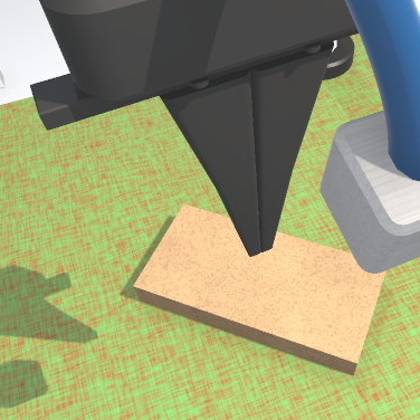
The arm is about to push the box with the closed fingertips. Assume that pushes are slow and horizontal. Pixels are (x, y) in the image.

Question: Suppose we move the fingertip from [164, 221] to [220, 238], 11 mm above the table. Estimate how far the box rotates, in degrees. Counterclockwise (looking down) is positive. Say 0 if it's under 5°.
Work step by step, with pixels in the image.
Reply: In the image, it goes mostly right.
The center of mass is at [261, 283].
The push's line passes above the center of mass.
Pushing right, above the center of mass, turns it clockwise.
Answer: -9
